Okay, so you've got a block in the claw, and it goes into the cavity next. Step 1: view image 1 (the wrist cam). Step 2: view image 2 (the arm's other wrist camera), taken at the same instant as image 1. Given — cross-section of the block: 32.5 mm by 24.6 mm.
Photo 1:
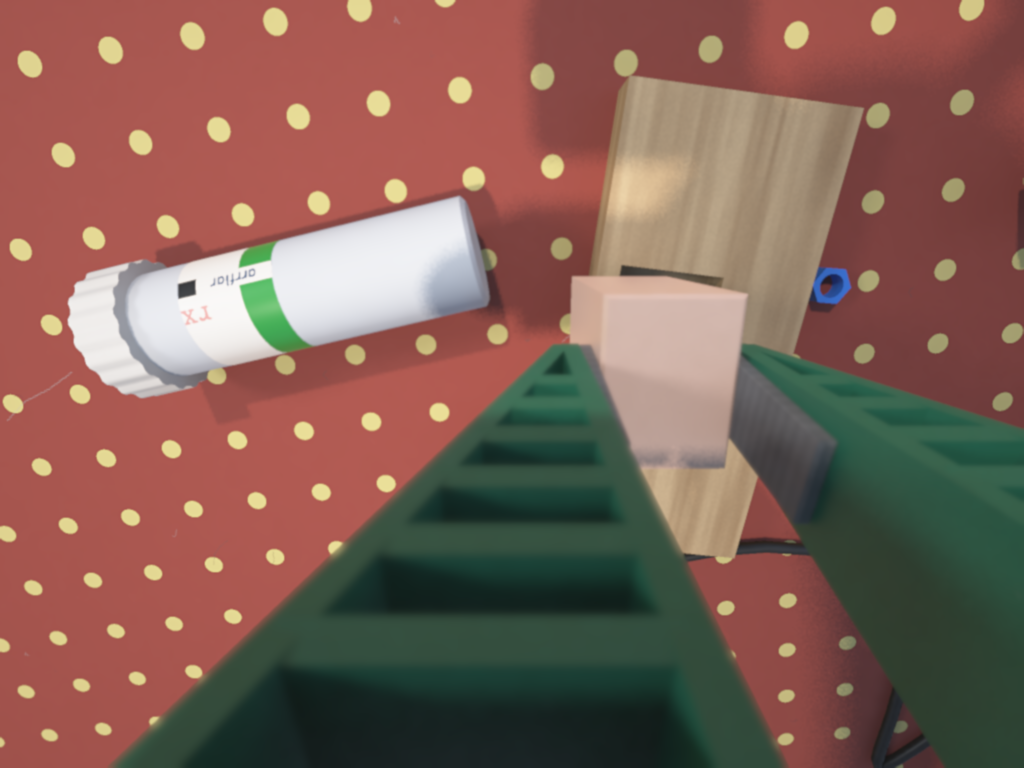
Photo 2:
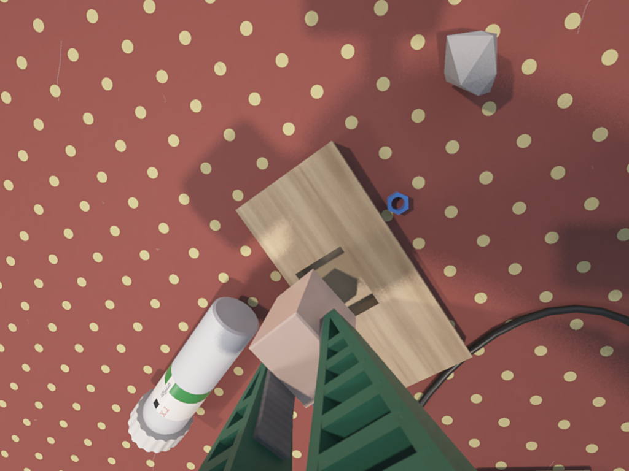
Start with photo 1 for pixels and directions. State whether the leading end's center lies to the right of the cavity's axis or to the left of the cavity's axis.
Left
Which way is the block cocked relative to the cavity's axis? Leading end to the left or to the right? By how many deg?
Left, 0.1°
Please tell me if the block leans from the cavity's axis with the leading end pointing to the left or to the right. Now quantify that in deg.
Left, 0.1°
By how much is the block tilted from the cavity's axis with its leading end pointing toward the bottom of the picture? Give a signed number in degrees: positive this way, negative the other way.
0.0
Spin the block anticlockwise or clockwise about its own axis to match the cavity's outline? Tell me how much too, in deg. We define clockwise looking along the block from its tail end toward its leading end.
Clockwise, 6.9°
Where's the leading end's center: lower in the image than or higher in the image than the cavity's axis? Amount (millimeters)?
Higher, 0.4 mm
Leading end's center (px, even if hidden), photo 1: (615, 338)
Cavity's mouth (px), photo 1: (659, 337)
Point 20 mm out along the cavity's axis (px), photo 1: (683, 352)
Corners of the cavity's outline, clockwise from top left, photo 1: (621, 264), (723, 277), (693, 403), (598, 392)
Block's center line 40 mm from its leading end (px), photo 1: (659, 378)
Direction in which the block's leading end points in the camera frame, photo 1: [0.00, -0.28, 0.96]
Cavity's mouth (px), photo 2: (336, 288)
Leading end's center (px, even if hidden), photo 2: (316, 306)
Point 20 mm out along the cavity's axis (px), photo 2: (334, 306)
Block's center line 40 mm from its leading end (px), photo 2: (303, 353)
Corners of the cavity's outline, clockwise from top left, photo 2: (295, 274), (340, 246), (379, 303), (333, 328)
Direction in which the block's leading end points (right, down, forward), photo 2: [0.13, -0.24, 0.96]
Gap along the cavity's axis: 4.1 mm
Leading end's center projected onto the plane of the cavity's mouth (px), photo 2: (317, 302)
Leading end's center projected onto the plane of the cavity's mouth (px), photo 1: (612, 335)
